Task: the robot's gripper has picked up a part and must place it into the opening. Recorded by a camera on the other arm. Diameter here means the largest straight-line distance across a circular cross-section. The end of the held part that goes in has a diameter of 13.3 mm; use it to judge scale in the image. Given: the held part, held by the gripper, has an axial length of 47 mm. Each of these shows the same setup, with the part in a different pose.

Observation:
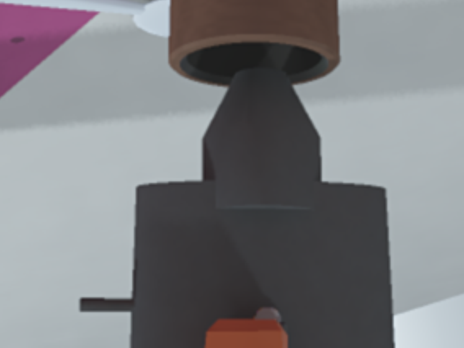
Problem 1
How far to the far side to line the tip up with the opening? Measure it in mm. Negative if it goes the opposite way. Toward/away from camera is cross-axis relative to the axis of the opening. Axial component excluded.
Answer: -3
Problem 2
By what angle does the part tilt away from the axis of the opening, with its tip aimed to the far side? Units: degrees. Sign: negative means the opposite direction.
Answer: 0
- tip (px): (260, 75)
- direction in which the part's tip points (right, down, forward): [0.00, -0.92, 0.39]

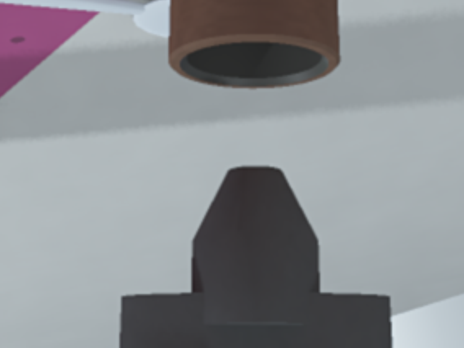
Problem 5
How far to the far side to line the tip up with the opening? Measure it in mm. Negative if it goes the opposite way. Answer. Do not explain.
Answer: 0
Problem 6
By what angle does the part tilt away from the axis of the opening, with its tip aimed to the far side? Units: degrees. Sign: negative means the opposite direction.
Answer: 0
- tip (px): (254, 171)
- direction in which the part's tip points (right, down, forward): [0.00, -0.92, 0.39]

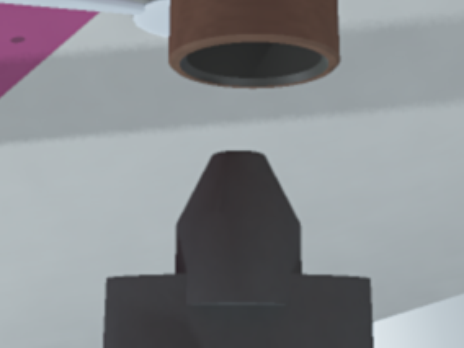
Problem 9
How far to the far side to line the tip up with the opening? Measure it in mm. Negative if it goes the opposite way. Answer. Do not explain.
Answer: -1
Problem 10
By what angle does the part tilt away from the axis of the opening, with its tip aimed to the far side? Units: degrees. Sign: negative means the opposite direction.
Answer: 0
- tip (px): (238, 156)
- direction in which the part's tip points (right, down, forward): [0.00, -0.92, 0.40]

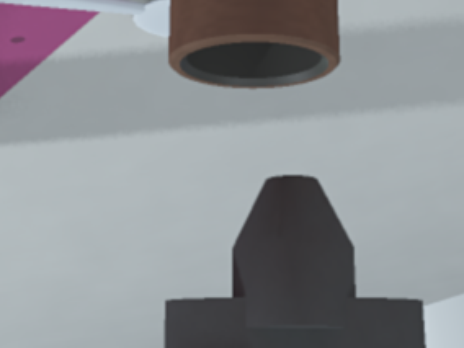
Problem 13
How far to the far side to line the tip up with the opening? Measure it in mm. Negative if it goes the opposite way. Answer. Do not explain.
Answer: -5
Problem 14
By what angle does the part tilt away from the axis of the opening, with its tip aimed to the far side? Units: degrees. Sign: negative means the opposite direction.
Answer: 0
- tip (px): (291, 180)
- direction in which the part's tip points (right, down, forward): [0.00, -0.92, 0.39]

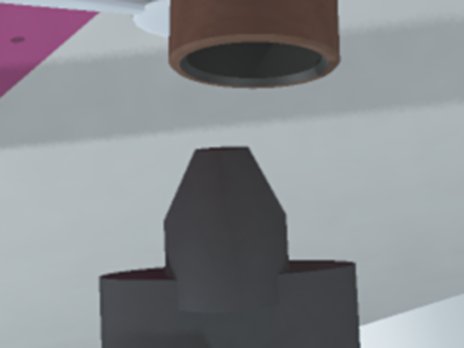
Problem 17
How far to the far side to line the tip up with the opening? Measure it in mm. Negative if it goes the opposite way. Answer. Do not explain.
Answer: 0
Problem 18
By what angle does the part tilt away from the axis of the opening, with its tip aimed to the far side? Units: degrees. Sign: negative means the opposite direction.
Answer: -17
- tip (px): (221, 148)
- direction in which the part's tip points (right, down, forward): [-0.05, -0.99, 0.11]
